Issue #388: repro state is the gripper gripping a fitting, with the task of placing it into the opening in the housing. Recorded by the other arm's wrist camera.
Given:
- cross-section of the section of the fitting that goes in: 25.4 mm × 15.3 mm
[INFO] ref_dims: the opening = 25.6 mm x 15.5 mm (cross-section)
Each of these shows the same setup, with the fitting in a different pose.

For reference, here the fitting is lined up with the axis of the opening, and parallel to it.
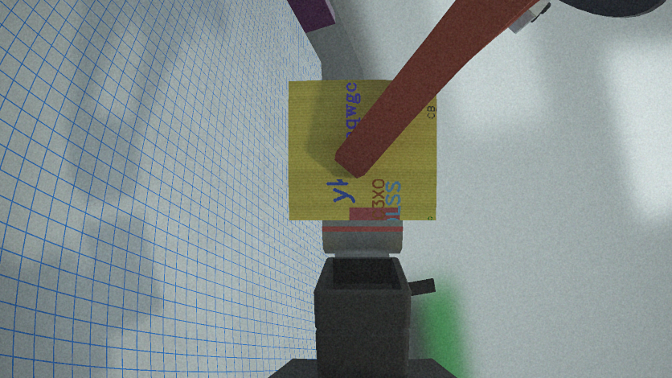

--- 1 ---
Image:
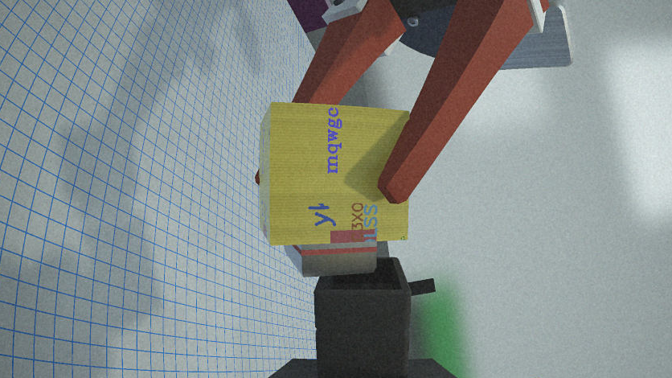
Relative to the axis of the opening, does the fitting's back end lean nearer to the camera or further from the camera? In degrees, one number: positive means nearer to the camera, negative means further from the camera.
-2
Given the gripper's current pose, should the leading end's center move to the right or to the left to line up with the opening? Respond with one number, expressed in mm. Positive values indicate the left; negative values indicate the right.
-8.6
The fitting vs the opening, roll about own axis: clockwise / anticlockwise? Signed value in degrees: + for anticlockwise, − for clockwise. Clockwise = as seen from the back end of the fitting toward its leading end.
+19
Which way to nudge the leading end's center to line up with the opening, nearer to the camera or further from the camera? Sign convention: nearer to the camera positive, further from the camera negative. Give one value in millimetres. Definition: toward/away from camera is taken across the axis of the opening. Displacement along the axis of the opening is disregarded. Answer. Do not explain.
+0.6
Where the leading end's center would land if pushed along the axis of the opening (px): [325, 271]
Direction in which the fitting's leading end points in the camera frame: [-0.01, 1.00, 0.10]
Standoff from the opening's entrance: 2.1 mm
